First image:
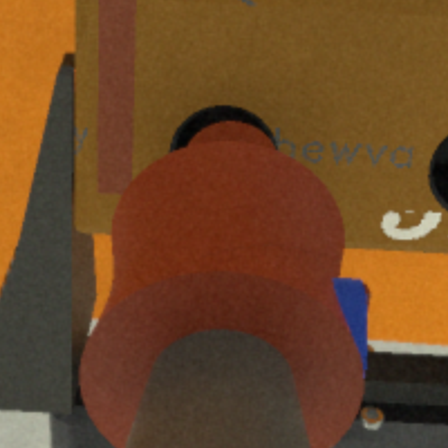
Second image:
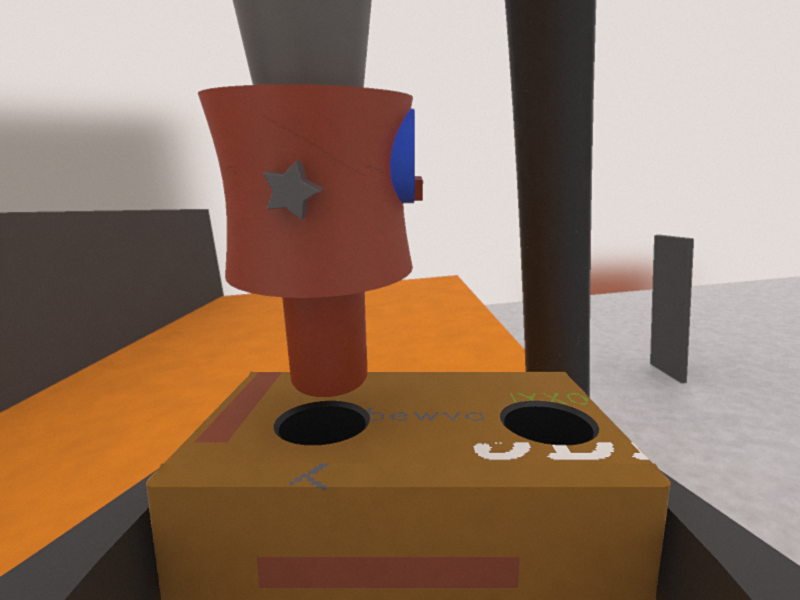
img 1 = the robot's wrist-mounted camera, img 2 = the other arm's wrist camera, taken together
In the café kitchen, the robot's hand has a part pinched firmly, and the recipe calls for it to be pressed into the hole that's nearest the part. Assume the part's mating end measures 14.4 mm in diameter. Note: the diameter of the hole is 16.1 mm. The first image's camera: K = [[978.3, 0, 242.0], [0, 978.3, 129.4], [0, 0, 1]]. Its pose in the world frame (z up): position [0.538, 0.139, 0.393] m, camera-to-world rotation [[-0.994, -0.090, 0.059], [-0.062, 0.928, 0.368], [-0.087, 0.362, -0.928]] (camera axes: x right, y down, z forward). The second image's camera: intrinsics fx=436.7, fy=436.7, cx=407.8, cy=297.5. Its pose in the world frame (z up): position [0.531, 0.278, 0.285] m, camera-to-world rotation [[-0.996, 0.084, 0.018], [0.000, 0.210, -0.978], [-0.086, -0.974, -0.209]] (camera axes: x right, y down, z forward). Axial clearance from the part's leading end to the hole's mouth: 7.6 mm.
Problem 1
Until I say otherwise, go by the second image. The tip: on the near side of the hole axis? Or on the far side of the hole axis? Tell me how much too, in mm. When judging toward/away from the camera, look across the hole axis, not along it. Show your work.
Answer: The second image: tip at (330, 377), hole at (322, 420)
The first image: tip at (231, 160), hole at (223, 156)
Let g be the gap along the axis, d the offset away from the second image's camera, and s the offset to the right in the second image
s ≈ 1.7 mm
In the second image it looks 7.8 mm out along the axis: 0.89 g + 0.45 d = 7.8
In the first image it looks 0.5 mm out along the axis: 0.38 g - 0.91 d - 0.17 s = 0.5
Solving: g = 7.6 mm, d = 2.3 mm
So: Far side, 2.3 mm
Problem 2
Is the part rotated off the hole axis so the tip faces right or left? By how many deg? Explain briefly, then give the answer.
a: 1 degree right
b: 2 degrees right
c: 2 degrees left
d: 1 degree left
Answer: Tip at (330, 377)
50 mm back along its center line: (309, 88)
If it were straight, that would be at (319, 96)
The difference has a component of 9.5 px left
At about 6.38 px/mm, that's 9.5 / 6.38 = 1.5 mm
Its tail end leans asin(1.5 / 50) = 2° that way, so its tip points right
So: b
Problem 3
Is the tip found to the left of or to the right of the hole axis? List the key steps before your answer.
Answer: Tip at (330, 377), hole at (322, 420)
Gap along the axis ≈ 7.6 mm
Pushed straight in, it lands at (331, 414)
Its miss has a component of 8.9 px right
Scale that way ≈ 5.34 px/mm
Offset = 8.9 / 5.34 = 1.7 mm
So: Right
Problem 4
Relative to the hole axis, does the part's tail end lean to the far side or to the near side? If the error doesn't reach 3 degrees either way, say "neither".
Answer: Near side
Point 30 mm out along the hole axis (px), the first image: (219, 242)
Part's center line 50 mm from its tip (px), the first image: (221, 393)
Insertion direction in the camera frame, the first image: [0.00, -0.36, 0.93]
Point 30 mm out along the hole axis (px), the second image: (316, 261)
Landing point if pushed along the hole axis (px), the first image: (231, 142)
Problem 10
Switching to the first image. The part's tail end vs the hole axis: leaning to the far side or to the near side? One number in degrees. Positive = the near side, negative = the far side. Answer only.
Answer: -8
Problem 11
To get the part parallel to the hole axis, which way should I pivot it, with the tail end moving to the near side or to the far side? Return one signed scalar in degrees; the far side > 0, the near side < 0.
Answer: -8
